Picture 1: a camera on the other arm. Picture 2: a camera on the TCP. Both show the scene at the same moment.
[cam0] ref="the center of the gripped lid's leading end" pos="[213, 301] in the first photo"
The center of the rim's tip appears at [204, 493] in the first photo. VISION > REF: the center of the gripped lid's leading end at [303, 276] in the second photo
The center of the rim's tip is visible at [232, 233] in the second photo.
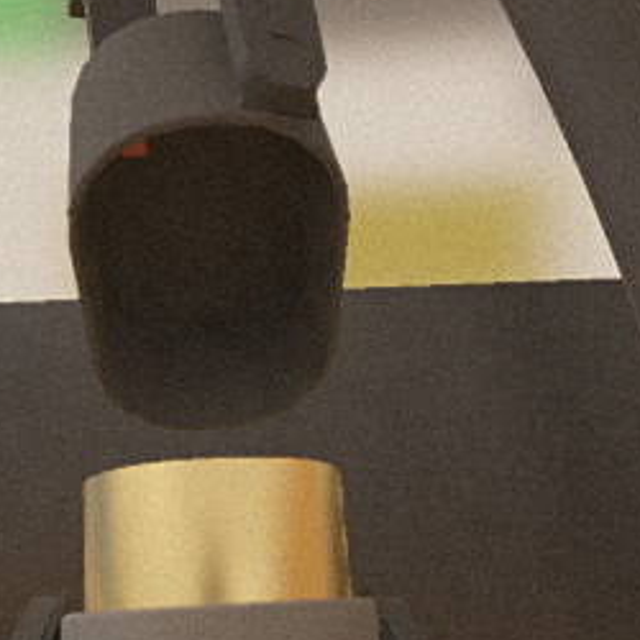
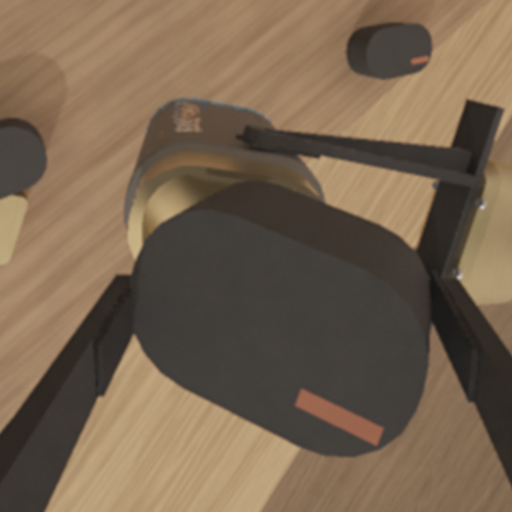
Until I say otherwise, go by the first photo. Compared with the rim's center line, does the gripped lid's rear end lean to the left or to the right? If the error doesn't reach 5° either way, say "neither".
neither
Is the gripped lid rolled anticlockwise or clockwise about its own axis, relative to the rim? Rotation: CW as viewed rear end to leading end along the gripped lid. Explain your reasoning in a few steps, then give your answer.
Across its leading end, its midline runs from [81, 313] to [343, 288]
Matched to the rim, that would run from [80, 304] to [342, 297]
So it's rolled about 5° clockwise
=> Clockwise
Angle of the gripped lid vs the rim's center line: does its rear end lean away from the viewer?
Yes
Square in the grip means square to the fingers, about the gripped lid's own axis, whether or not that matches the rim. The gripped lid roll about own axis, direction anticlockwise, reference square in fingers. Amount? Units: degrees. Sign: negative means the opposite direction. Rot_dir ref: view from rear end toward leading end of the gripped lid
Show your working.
Across its leading end, its midline runs from [81, 313] to [343, 288]
Square in the fingers, that would run from [81, 283] to [335, 317]
So it's rolled about 17° clockwise
=> -17
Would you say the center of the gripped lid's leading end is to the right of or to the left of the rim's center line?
Right
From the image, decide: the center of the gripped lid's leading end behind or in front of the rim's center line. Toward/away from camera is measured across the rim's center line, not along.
In front
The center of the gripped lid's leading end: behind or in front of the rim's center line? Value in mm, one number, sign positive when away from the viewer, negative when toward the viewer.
-14.8
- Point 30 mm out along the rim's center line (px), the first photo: [195, 313]
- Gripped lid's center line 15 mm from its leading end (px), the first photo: [204, 238]
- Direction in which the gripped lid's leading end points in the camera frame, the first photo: [0.11, 0.72, -0.68]
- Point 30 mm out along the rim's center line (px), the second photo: [243, 281]
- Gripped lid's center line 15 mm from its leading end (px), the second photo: [286, 301]
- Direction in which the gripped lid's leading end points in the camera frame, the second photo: [0.28, -0.10, 0.96]
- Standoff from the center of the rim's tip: 26.3 mm
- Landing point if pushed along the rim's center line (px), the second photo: [284, 235]
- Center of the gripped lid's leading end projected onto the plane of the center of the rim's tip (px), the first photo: [223, 477]
